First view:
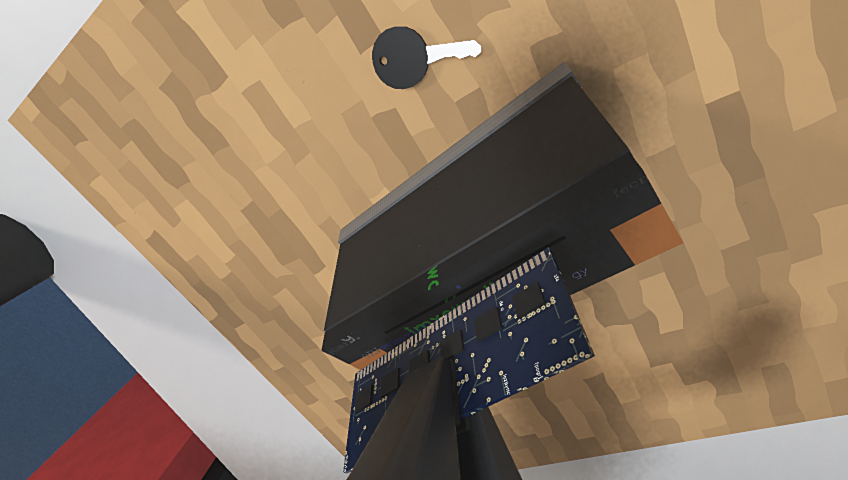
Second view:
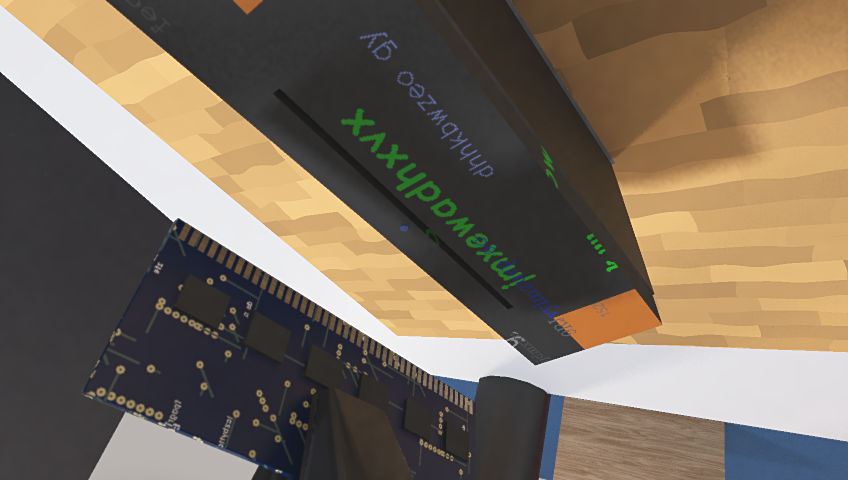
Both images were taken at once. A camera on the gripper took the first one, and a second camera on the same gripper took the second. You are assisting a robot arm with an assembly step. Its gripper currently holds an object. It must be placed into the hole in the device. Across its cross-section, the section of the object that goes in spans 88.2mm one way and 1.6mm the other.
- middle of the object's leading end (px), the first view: (438, 320)
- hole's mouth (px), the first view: (464, 291)
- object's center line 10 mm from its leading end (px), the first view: (440, 346)
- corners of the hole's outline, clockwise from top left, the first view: (386, 330), (559, 237), (561, 240), (389, 332)
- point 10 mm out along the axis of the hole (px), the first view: (466, 311)
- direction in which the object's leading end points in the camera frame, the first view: [-0.02, -0.65, 0.76]
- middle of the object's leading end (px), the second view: (351, 327)
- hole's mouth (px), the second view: (416, 220)
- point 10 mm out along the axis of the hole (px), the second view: (415, 252)
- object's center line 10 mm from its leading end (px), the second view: (344, 367)
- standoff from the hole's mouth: 23.2 mm
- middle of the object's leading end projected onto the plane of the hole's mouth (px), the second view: (361, 250)
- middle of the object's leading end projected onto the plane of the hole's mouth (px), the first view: (435, 269)
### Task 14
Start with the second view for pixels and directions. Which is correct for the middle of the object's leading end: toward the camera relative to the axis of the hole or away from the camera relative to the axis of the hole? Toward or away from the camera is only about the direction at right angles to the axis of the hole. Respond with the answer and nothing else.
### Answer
away
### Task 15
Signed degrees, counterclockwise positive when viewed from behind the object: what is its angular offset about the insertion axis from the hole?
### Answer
+5
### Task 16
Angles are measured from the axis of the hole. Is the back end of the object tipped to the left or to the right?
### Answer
left
